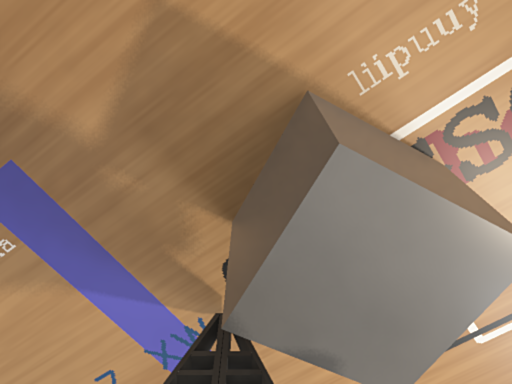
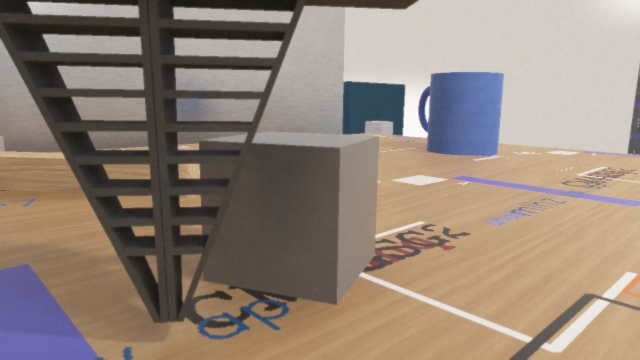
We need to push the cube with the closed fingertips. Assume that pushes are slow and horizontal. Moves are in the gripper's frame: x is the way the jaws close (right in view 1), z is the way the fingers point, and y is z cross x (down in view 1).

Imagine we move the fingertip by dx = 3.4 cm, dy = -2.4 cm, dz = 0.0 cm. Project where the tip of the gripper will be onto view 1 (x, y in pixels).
(334, 261)

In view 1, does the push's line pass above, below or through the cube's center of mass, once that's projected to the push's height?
Below it

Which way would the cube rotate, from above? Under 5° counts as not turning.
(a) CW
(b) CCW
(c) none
b
